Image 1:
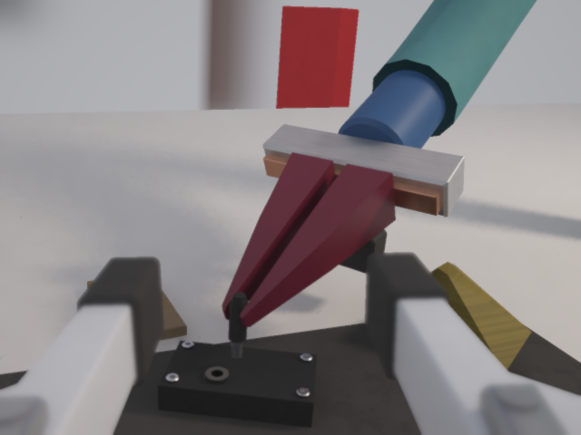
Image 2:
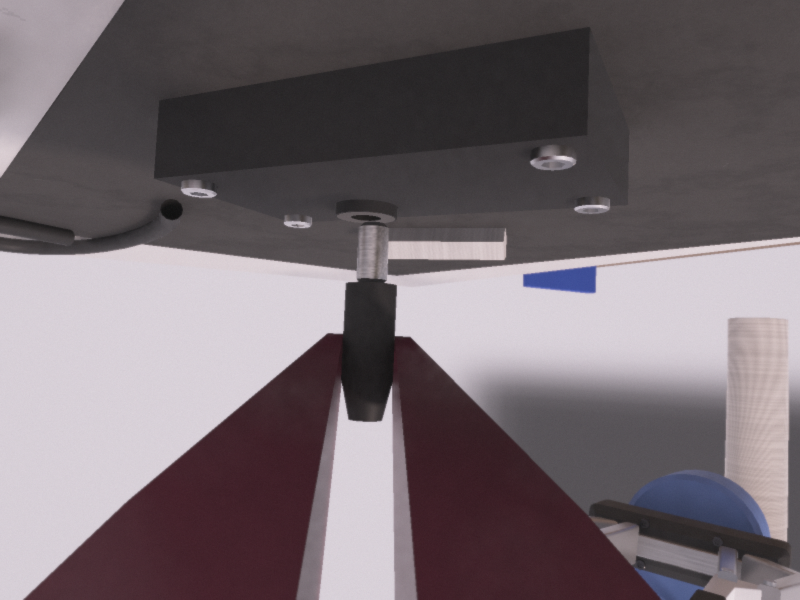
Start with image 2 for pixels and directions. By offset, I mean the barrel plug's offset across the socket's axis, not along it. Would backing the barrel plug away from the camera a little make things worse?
No
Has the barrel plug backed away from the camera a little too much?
No
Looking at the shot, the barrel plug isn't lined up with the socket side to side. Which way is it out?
Right
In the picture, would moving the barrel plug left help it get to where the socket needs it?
Yes
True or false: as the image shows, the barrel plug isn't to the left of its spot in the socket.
True
